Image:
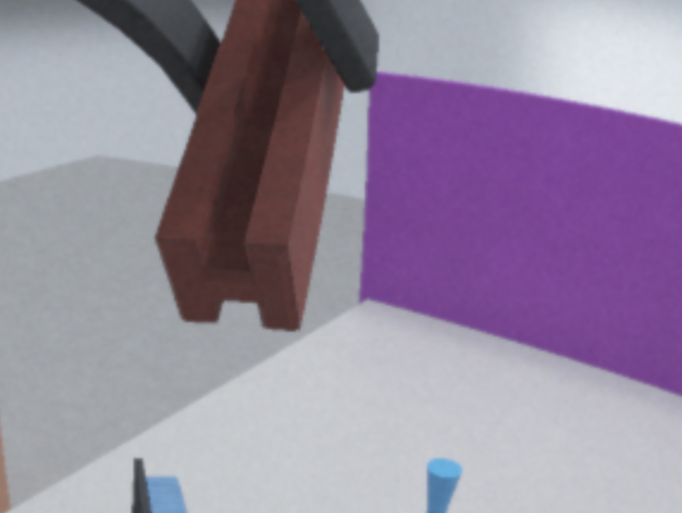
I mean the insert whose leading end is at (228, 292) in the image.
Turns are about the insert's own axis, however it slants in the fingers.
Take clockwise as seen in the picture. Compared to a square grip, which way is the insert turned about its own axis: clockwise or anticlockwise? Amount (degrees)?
20° clockwise
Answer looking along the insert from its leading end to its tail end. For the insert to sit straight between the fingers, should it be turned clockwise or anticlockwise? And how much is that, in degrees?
20° anticlockwise
